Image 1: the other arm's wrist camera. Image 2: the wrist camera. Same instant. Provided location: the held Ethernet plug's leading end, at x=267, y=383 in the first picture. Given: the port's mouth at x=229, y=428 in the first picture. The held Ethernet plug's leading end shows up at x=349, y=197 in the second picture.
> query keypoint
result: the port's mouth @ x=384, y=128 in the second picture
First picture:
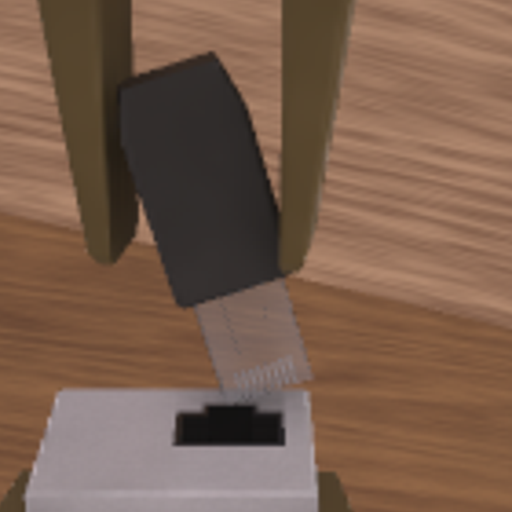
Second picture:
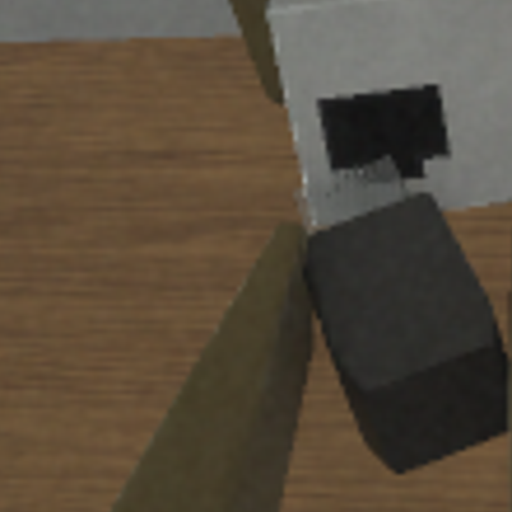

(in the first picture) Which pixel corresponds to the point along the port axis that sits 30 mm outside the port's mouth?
x=227, y=200

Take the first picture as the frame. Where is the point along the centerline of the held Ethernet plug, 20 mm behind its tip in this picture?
x=222, y=241

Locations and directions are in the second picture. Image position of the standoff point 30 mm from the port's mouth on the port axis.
x=359, y=262

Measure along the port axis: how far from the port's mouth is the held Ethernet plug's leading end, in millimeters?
3.2 mm

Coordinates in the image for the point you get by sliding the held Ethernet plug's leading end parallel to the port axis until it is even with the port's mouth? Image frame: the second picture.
x=352, y=184

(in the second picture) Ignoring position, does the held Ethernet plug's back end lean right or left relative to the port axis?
Right

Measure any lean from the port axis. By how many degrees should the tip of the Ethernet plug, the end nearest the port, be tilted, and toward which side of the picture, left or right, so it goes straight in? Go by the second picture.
16° to the right

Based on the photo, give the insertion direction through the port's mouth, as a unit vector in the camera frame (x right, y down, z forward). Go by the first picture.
[0.00, 0.88, 0.48]

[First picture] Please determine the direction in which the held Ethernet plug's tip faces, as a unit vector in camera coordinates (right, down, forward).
[0.28, 0.86, 0.43]

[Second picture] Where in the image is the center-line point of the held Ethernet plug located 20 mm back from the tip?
x=387, y=285

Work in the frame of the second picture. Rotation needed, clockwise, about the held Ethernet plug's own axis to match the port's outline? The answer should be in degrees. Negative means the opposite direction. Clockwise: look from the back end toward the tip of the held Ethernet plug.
7

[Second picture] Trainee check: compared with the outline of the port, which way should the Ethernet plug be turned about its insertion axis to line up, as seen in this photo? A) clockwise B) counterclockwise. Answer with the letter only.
A

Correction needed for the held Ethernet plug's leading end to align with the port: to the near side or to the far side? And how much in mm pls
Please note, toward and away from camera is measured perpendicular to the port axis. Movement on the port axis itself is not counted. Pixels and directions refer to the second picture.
Near side, 7.7 mm

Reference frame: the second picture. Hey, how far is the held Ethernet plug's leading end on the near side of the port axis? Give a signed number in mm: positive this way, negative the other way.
-7.7

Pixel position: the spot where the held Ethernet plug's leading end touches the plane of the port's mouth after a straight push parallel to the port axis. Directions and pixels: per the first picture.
x=267, y=405

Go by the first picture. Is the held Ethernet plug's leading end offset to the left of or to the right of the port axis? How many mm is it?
Right, 4.9 mm

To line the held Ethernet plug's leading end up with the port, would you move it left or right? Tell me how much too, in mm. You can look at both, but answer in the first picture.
Left, 4.9 mm
